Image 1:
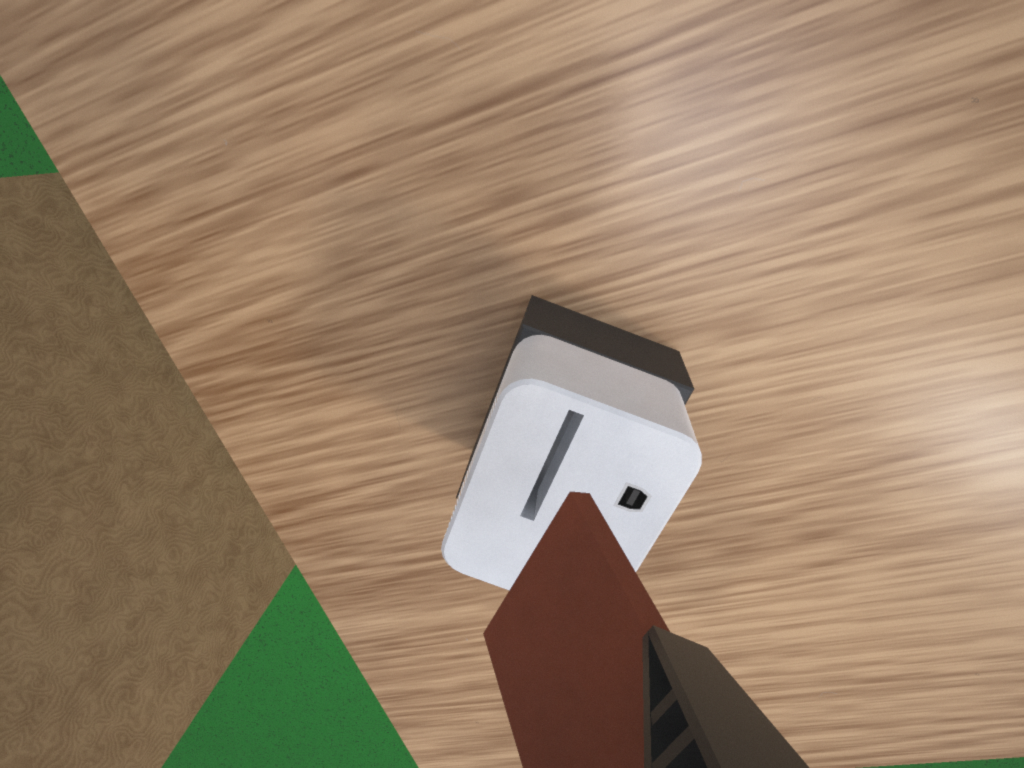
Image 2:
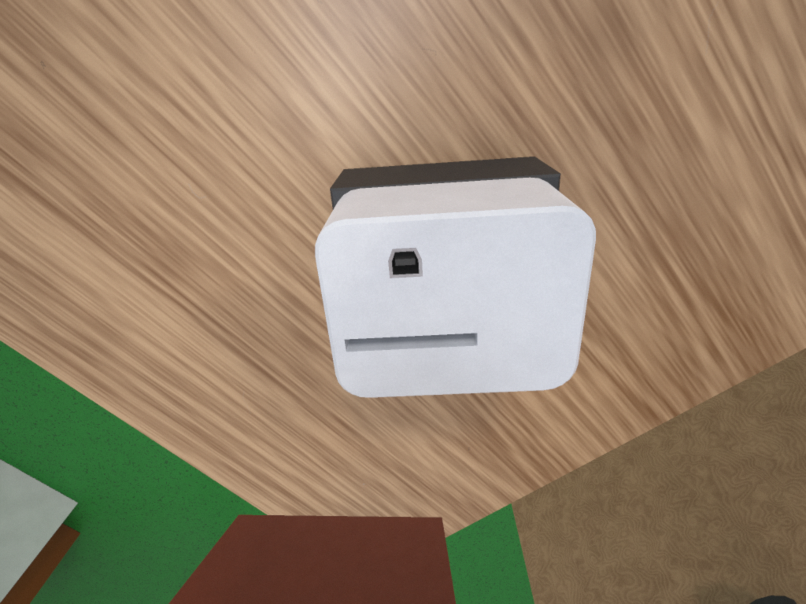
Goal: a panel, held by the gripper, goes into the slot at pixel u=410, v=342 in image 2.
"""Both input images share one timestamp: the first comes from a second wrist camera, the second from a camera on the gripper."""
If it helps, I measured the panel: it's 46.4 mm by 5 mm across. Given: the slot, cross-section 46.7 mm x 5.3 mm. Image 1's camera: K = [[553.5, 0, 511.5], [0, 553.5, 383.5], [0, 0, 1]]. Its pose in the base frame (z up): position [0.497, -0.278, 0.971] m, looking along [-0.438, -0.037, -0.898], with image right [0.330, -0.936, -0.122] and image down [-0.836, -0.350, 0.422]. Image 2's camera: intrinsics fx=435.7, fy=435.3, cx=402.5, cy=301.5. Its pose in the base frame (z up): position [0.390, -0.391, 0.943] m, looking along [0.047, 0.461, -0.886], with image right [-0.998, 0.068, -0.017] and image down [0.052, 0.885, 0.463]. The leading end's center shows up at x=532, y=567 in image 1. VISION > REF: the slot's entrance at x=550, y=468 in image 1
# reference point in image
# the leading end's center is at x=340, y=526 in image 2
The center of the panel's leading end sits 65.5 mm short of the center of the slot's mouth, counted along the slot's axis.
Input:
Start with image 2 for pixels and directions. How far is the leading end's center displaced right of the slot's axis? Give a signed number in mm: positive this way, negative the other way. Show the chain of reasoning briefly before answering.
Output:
Leading end at x=340, y=526, slot at x=410, y=342
Gap along the axis ≈ 65.5 mm
Pushed straight in, it lands at x=366, y=359
Its miss has a component of 42.8 px left
Scale that way ≈ 2.8 px/mm
Offset = 42.8 / 2.8 = 15.3 mm
=> -15.3
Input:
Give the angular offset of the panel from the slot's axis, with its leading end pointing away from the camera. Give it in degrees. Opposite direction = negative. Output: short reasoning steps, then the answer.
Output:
If it were straight, the panel would be seen about 55° from end-on
It's seen about 28° from end-on
Its back end leans 55 - 28 = 27° closer to the camera, so its leading end points farther from the camera
=> 27
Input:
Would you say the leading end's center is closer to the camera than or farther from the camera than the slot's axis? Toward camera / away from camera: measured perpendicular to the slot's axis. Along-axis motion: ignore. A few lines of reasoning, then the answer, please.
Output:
Image 2: leading end at x=340, y=526, slot at x=410, y=342
Image 1: leading end at x=532, y=567, slot at x=550, y=468
Let g be the gap along the axis, d the offset away from image 2's camera, and s the offset to the right in image 2
s ≈ -15.3 mm
In image 2 it looks 41.9 mm out along the axis: 0.54 g + 0.84 d + 0.08 s = 41.9
In image 1 it looks 21.9 mm out along the axis: 0.56 g - 0.35 d + 0.75 s = 21.9
Solving: g = 65.4 mm, d = 9.3 mm
=> farther
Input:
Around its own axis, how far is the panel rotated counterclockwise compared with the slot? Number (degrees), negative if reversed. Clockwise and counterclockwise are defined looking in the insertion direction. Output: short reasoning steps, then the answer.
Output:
Across its leading end, its midline runs from x=238, y=525 to x=441, y=527
Matched to the slot, that would run from x=239, y=532 to x=441, y=520
So it's rolled about 4° clockwise
=> -4
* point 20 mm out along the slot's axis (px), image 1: x=546, y=504
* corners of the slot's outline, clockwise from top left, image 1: x=568, y=409, x=584, y=415, x=533, y=521, x=519, y=516
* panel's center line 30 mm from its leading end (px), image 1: x=588, y=705
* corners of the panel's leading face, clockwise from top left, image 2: x=238, y=514, x=442, y=516, x=441, y=538, x=238, y=536
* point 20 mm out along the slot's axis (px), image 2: x=410, y=377
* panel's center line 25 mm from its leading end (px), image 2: x=317, y=602
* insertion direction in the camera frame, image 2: [0.02, -0.46, 0.89]
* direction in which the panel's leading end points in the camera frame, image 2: [0.01, 0.00, 1.00]
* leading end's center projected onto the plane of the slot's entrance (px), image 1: x=550, y=422
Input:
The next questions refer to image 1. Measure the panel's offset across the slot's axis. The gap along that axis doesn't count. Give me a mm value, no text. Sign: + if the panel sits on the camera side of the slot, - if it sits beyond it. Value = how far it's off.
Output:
17.6
